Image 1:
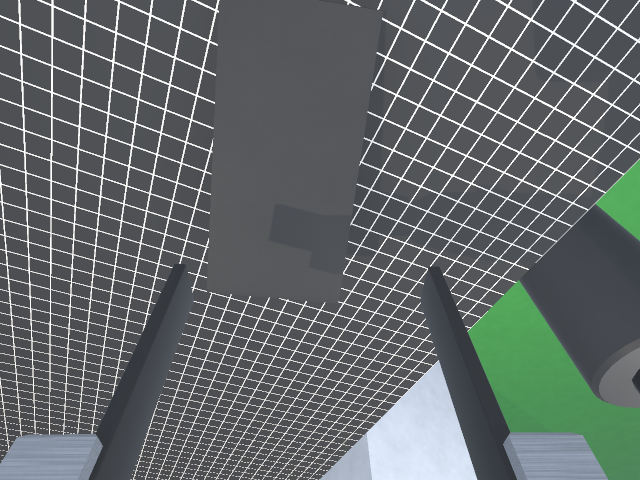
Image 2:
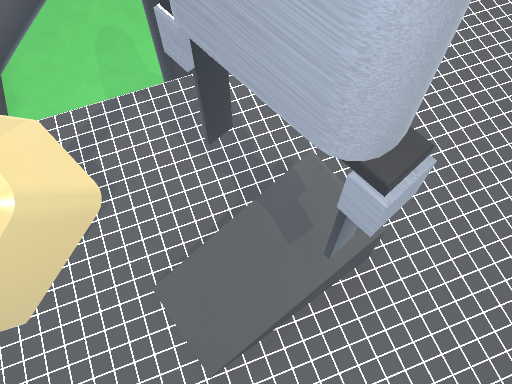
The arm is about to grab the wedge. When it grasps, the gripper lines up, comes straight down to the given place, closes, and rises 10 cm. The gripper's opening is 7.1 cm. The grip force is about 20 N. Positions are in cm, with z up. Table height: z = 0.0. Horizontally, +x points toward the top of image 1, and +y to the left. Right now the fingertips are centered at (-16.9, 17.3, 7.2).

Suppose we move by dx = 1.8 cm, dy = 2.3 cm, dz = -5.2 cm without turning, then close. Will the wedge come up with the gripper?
No.
